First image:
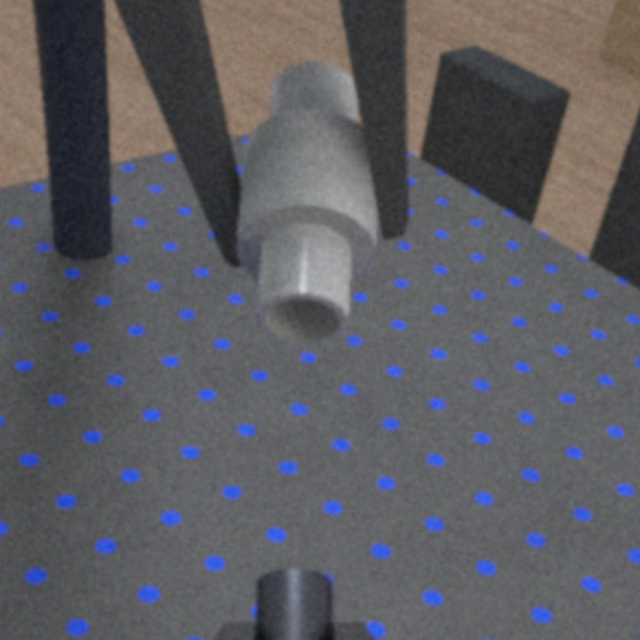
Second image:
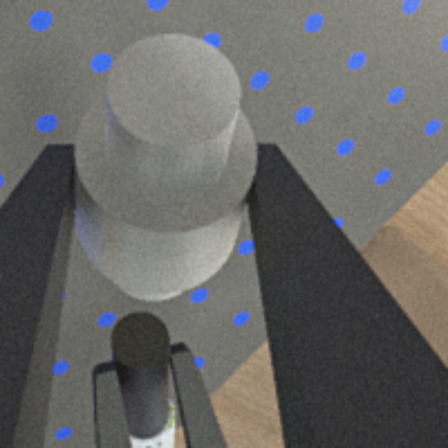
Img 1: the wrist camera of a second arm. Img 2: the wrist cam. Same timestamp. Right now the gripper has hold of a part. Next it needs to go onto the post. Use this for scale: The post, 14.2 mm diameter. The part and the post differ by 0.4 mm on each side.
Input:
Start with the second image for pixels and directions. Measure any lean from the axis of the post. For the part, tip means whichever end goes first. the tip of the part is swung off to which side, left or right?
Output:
left
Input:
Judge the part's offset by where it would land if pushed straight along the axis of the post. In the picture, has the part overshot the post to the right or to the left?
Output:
It has overshot to the right.
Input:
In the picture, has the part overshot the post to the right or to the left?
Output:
It has overshot to the right.
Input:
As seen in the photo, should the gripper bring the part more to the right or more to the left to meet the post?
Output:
It should bring it more to the left.
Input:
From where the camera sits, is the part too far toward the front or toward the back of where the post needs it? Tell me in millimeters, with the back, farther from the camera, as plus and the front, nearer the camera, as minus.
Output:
-6 mm
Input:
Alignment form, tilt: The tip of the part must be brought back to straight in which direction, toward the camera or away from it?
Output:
The tip must be brought back 2.9° toward the camera.
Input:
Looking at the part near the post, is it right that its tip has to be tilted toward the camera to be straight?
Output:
Yes
